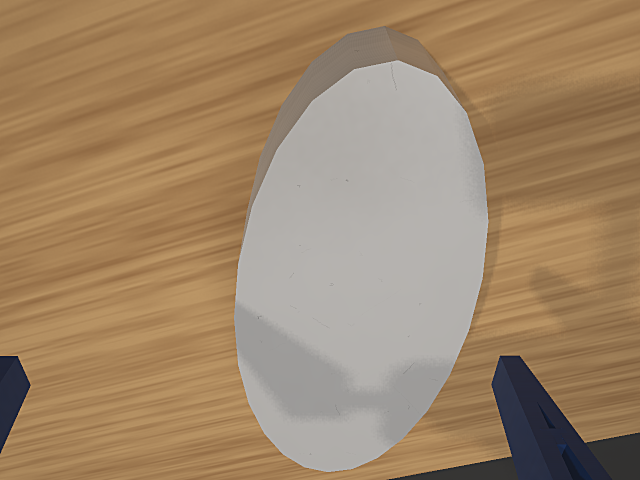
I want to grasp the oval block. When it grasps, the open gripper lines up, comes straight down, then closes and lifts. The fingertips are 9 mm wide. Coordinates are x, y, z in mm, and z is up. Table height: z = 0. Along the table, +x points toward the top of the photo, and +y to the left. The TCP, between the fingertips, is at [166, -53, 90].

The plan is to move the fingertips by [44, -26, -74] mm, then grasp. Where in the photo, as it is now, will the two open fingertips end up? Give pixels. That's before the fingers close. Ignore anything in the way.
[181, 53] and [544, 56]

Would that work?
No.
